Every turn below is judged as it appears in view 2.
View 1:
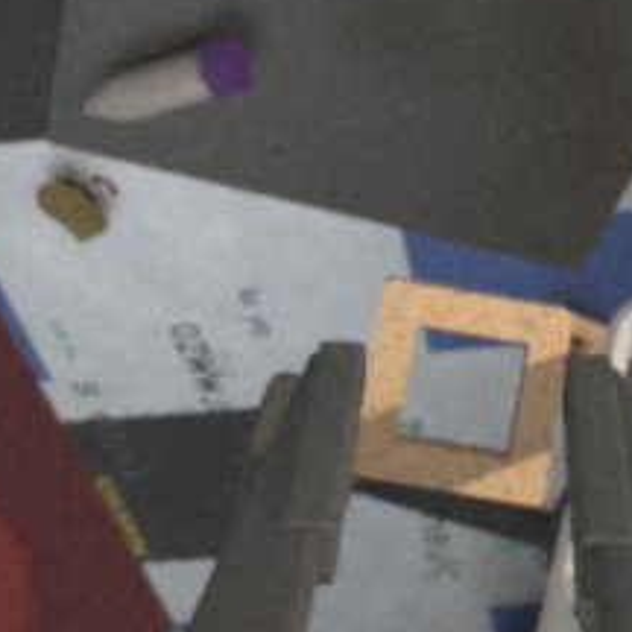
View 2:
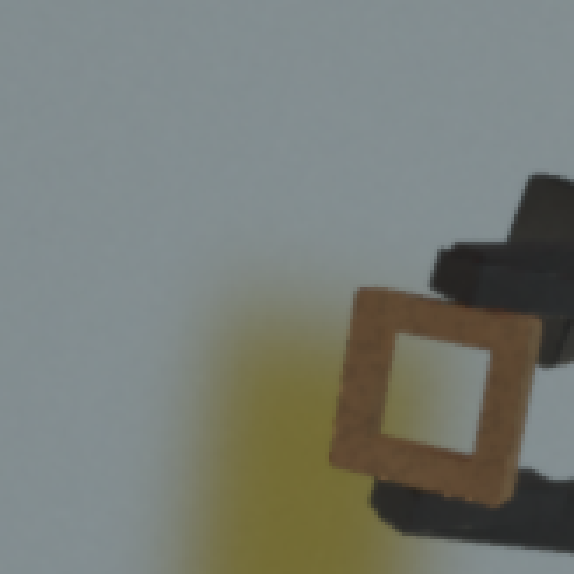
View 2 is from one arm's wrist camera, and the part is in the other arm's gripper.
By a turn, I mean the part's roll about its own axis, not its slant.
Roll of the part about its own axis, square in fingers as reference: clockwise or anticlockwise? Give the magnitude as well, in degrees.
anticlockwise, 7°
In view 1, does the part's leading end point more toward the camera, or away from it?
away
